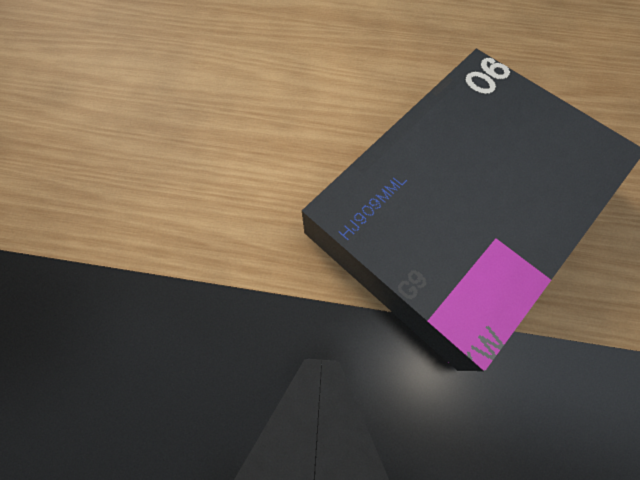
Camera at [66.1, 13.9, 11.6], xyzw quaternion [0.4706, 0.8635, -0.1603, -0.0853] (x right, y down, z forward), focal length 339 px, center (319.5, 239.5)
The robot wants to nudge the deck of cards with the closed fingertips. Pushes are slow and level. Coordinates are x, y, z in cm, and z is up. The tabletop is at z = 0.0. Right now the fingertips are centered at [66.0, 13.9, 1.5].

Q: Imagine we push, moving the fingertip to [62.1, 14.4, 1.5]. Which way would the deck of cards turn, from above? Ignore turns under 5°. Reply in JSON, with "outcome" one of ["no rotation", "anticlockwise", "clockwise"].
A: {"outcome": "no rotation"}
